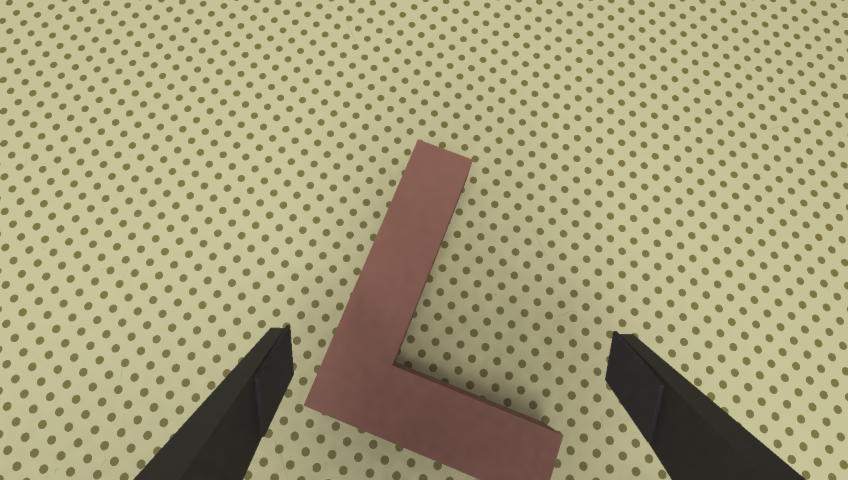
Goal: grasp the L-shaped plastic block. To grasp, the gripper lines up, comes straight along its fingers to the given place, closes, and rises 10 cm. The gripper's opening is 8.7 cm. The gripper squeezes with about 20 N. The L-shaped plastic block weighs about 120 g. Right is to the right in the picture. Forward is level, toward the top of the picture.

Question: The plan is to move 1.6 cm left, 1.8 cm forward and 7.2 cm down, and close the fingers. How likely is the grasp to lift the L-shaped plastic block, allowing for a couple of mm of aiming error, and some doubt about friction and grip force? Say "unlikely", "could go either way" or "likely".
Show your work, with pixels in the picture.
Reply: Open fingertips: [303, 304] and [498, 308]
Their height above the table: 0.8 cm
Way in: clear.
The fingers overlap it by 2.5 cm from their tips.
Width at the pads: 3.4 cm
Once gripped, the pads press on it head-on.
Weight: about 120 g
Center of mass: [418, 331]
The pads can hold that.
Answer: likely
